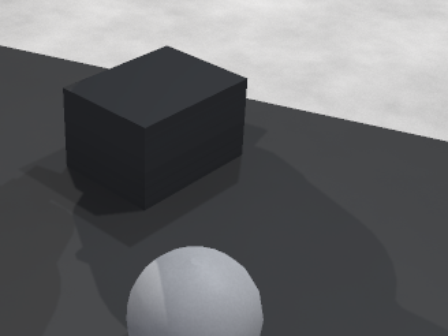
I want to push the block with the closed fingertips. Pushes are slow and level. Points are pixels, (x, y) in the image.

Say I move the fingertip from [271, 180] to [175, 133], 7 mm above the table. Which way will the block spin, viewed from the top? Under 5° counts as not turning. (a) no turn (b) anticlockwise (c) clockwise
b
